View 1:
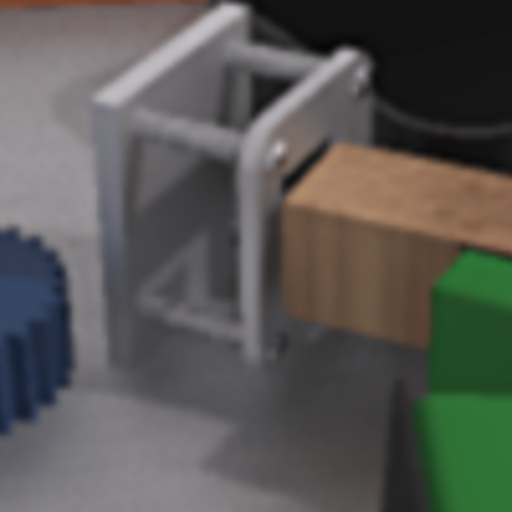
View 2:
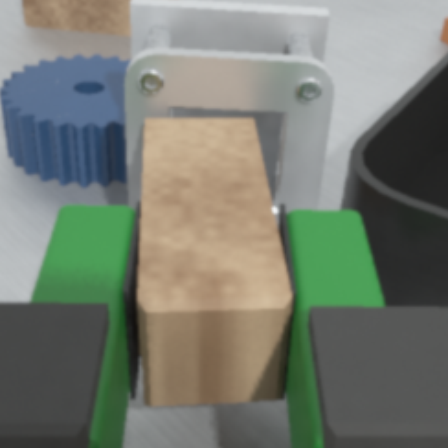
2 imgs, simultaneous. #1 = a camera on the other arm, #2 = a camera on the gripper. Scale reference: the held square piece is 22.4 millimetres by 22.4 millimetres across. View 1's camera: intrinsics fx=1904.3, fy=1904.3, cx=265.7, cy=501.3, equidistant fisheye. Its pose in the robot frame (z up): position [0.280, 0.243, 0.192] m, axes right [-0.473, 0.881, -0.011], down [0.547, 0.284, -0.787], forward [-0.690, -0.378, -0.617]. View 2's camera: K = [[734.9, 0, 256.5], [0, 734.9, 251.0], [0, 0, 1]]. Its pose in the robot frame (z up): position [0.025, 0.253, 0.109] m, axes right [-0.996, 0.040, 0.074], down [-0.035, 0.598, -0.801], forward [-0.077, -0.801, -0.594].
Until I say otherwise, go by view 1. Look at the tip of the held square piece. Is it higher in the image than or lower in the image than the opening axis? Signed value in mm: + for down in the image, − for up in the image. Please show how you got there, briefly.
Leading end at (306, 226), opening at (316, 210)
Gap along the axis ≈ 0.8 mm
Pushed straight in, it lands at (301, 225)
Its miss has a component of 17.7 px down in the image
Scale that way ≈ 5.74 px/mm
Offset = 17.7 / 5.74 = 3.1 mm
Answer: 3.1
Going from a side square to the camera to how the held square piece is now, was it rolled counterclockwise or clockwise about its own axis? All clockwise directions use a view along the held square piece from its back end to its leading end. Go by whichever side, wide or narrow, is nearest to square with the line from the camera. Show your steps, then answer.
Across its leading end, its midline runs from (305, 175) to (306, 275)
Square to the camera, that would run from (318, 169) to (293, 282)
So it's rolled about 33° counterclockwise
Answer: counterclockwise
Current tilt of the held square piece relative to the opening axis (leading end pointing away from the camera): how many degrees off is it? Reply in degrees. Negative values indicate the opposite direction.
-3
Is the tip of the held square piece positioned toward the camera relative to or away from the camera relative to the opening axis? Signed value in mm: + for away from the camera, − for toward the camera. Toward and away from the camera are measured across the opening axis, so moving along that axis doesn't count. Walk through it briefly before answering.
View 1: leading end at (306, 226), opening at (316, 210)
View 2: leading end at (199, 162), opening at (225, 161)
Let g be the gap along the axis, d the offset away from view 1's camera, and s the offset downward in view 1
s ≈ 3.1 mm
In view 1 it looks -1.1 mm out along the axis: 0.92 g + 0.39 d = -1.1
In view 2 it looks -5.7 mm across the axis (right is positive): 0.81 d - 0.59 s = -5.7
Solving: g = 0.8 mm, d = -4.8 mm
Answer: -4.8
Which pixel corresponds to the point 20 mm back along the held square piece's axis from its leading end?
(414, 250)
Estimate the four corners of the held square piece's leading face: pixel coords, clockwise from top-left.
(328, 149), (328, 247), (282, 304), (281, 203)
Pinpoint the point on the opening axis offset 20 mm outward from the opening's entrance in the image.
(421, 237)
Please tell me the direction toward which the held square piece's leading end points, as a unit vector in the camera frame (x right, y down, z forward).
[-0.91, -0.25, 0.33]
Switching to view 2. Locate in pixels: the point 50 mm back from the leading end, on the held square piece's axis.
(211, 317)
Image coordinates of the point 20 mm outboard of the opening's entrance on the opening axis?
(226, 212)
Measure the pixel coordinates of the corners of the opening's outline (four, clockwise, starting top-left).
(171, 109), (284, 115), (274, 209), (171, 204)
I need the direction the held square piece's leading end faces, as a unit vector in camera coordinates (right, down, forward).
[-0.10, -0.60, 0.79]
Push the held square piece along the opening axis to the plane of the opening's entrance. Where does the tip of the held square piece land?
(199, 160)
